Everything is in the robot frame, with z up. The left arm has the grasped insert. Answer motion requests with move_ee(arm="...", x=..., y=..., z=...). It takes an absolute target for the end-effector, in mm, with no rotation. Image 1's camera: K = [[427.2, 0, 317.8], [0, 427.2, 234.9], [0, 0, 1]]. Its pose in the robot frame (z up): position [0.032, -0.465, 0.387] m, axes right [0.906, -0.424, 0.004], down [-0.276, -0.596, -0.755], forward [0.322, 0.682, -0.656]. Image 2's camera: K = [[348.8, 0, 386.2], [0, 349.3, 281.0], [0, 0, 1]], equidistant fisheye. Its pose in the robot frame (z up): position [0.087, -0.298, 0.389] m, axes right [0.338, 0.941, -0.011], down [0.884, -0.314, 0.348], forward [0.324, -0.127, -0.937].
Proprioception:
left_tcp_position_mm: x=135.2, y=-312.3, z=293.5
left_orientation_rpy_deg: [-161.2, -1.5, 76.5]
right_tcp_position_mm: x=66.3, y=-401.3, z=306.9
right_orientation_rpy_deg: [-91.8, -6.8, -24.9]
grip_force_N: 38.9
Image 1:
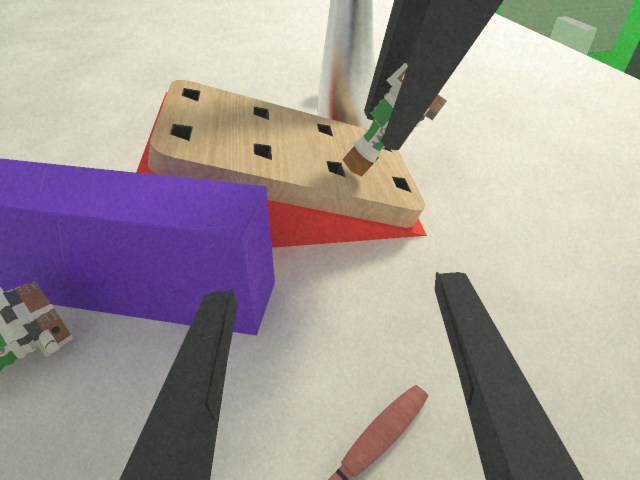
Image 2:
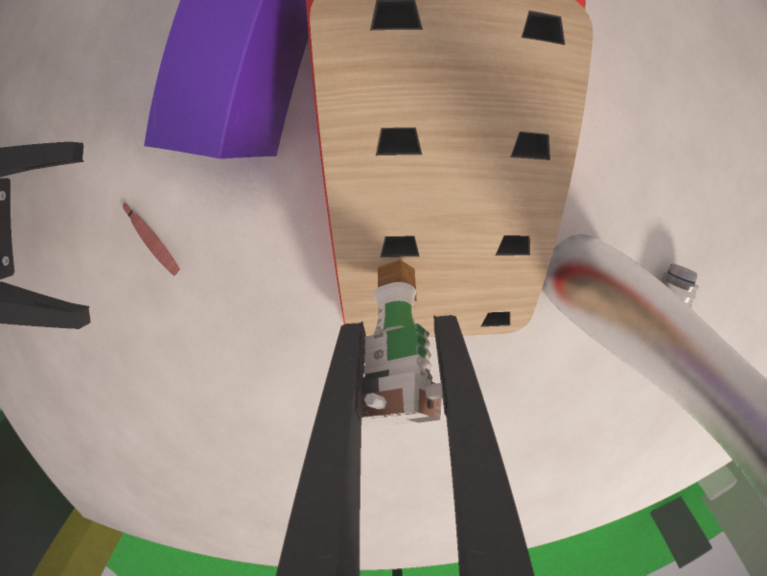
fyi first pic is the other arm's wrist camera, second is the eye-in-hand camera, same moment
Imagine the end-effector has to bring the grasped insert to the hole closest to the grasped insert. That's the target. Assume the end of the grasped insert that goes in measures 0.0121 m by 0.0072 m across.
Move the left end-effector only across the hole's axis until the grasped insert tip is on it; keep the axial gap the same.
move_ee(arm="left", x=130.0, y=-308.4, z=295.6)

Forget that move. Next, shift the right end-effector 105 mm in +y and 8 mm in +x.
move_ee(arm="right", x=74.3, y=-296.3, z=306.9)
